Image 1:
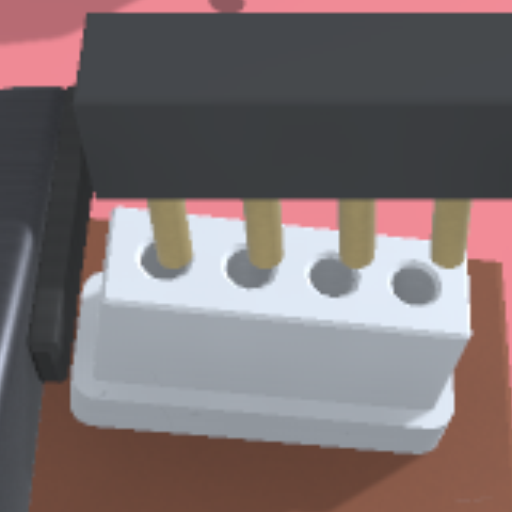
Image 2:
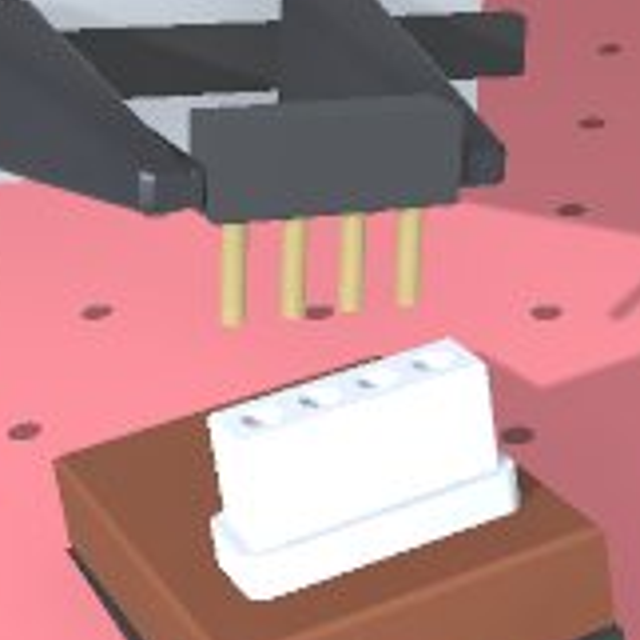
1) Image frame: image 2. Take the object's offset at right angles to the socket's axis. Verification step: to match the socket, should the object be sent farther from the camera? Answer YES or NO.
NO
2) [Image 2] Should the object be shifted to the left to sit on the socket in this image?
No
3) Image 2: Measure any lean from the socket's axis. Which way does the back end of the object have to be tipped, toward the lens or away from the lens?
Toward the lens
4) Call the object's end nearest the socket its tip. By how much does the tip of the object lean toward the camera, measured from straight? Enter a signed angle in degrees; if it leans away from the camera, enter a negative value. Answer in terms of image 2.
4°
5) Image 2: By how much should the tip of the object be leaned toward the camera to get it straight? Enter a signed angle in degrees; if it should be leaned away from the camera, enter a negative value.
-4°
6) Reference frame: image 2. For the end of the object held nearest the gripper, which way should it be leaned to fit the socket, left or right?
left
